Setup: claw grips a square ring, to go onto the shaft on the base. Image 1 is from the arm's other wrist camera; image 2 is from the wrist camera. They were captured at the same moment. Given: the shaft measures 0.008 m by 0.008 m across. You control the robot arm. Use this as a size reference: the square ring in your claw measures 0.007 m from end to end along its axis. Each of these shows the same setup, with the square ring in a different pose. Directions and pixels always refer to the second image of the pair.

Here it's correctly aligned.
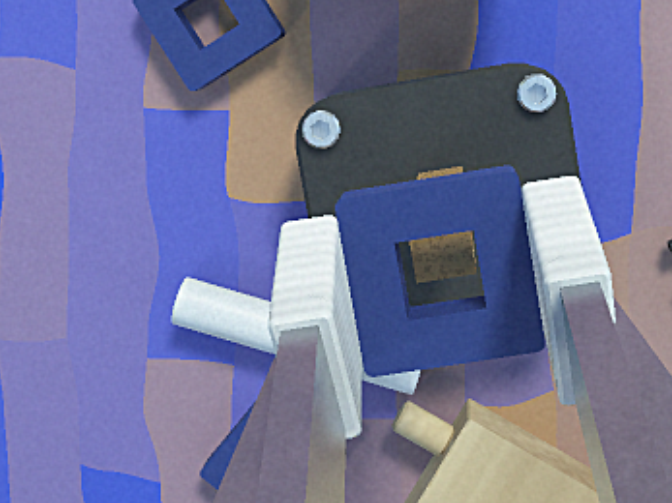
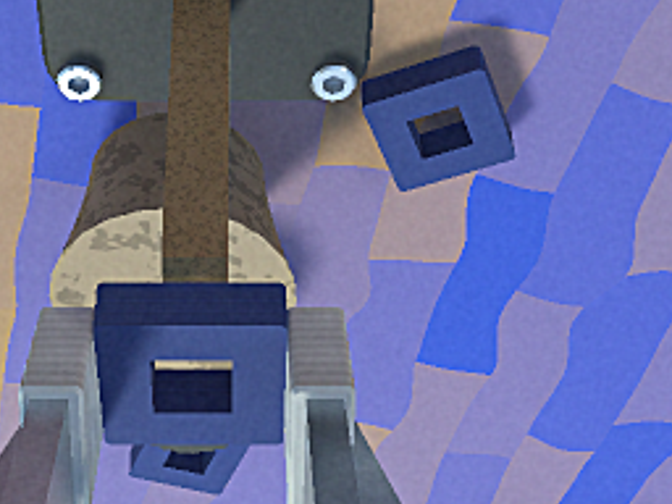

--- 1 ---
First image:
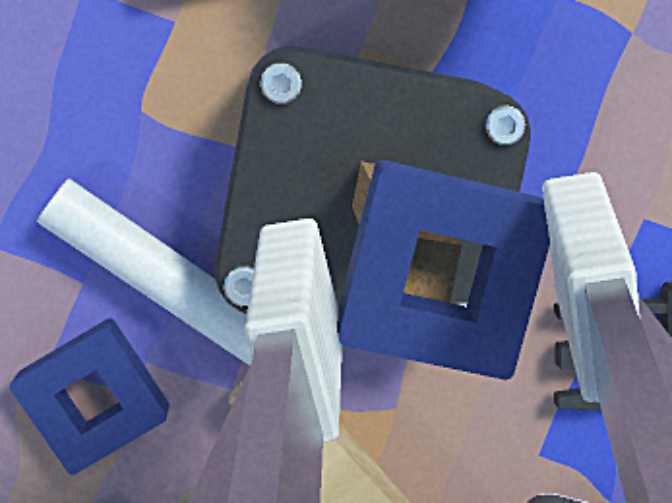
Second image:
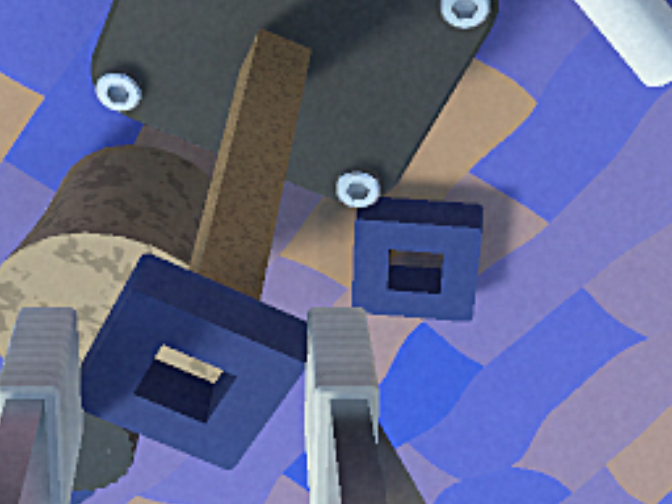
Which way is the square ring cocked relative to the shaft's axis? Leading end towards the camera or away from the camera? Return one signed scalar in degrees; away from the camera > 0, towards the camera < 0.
0
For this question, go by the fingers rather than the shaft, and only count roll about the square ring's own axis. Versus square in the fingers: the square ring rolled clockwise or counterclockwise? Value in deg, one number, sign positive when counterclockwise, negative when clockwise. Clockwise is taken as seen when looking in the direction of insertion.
-24
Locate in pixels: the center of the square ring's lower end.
[194, 344]
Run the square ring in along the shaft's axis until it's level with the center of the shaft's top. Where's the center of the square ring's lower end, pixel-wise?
[196, 337]
